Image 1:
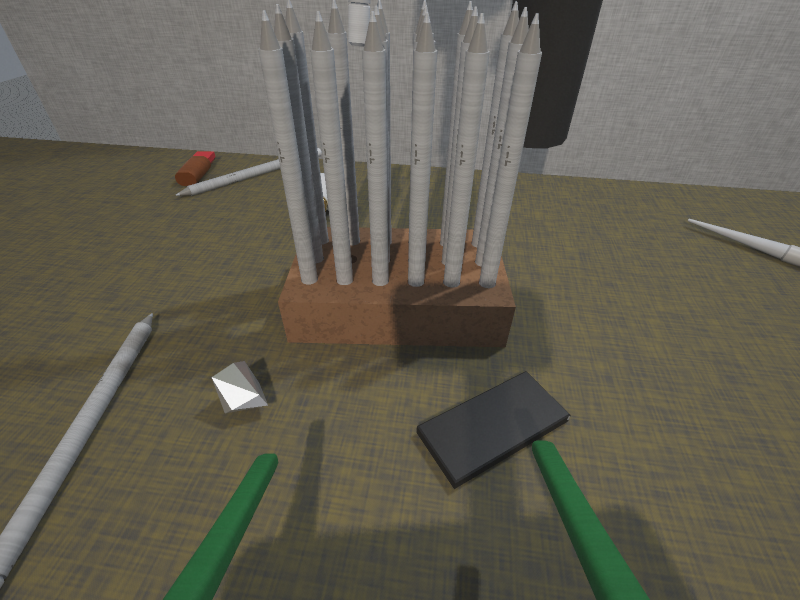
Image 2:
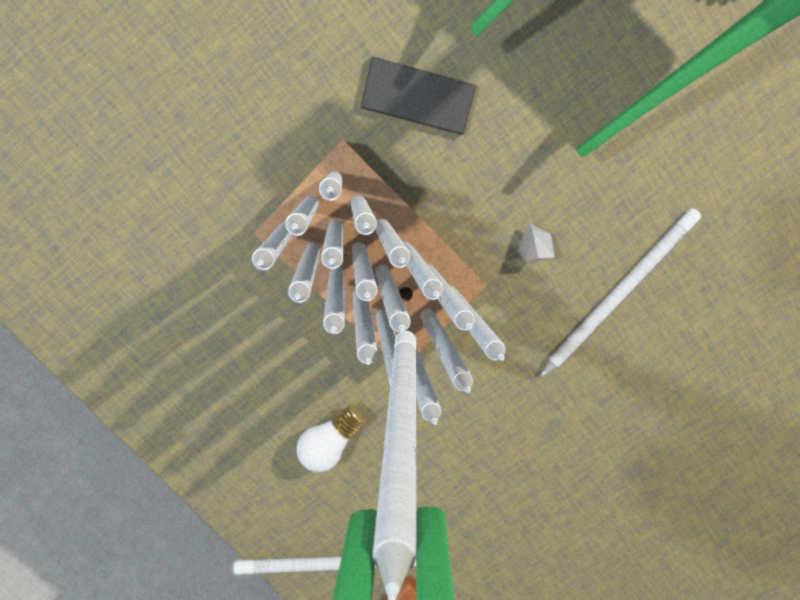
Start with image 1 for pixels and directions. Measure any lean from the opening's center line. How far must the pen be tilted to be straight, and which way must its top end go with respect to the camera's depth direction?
5.5 degrees, top end toward the camera
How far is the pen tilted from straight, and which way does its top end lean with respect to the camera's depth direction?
5.5 degrees, top end away from the camera
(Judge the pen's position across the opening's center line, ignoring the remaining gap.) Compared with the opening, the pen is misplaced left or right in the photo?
Right
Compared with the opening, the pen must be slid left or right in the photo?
Left
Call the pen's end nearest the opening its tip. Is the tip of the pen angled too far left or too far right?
Too far left
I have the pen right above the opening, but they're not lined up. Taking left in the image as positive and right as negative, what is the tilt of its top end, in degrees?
-4.5°
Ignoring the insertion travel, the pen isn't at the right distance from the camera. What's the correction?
Bring it closer to the camera.
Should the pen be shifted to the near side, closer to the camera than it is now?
Yes
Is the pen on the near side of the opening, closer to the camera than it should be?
No
